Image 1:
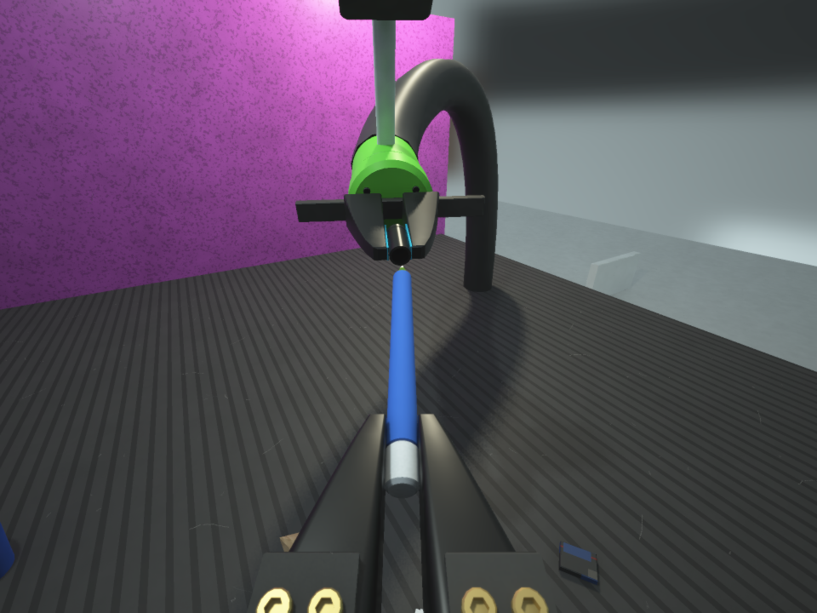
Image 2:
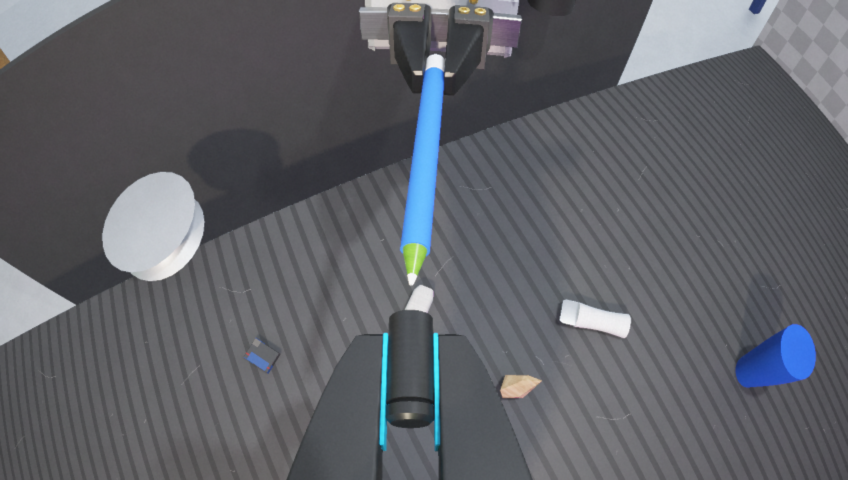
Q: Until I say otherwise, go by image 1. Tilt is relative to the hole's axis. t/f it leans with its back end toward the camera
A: true
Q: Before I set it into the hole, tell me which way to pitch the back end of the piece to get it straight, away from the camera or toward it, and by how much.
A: Away from the camera by 4.0°
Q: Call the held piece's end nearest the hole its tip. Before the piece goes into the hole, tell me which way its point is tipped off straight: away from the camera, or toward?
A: Away
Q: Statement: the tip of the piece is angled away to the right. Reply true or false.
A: true
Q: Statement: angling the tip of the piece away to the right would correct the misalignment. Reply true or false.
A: false
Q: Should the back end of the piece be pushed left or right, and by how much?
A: Right, 4.5°
